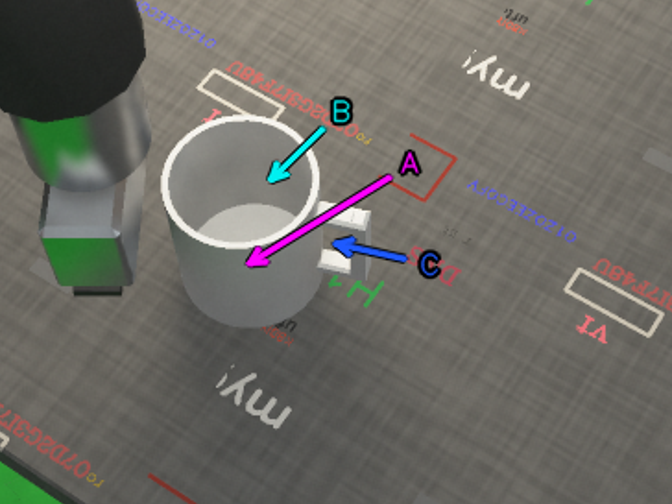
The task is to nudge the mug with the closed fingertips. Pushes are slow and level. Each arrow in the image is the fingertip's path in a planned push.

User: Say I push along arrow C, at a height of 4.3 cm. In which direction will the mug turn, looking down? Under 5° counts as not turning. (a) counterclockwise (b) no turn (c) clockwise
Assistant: b
